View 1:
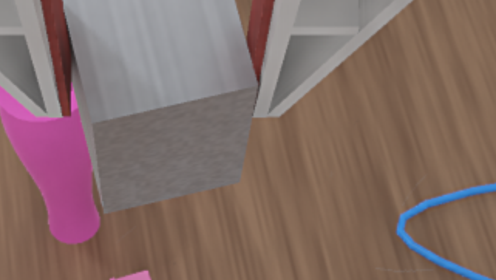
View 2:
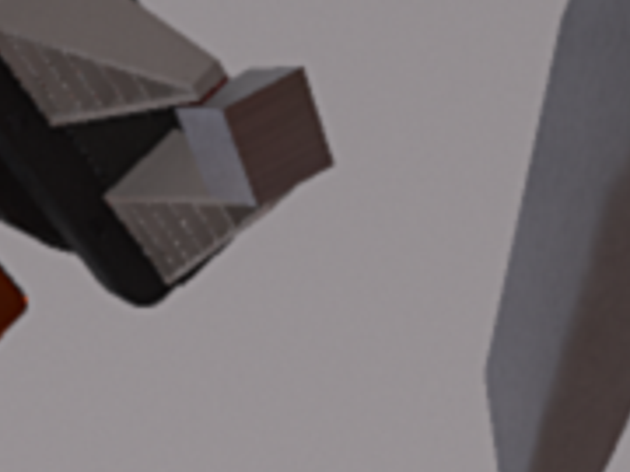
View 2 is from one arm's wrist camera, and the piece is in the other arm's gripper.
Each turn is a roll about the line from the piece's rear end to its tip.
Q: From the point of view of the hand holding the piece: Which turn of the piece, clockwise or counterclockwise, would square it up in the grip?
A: Clockwise

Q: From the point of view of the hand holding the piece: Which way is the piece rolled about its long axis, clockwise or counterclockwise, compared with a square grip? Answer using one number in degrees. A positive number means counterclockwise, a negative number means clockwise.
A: +14
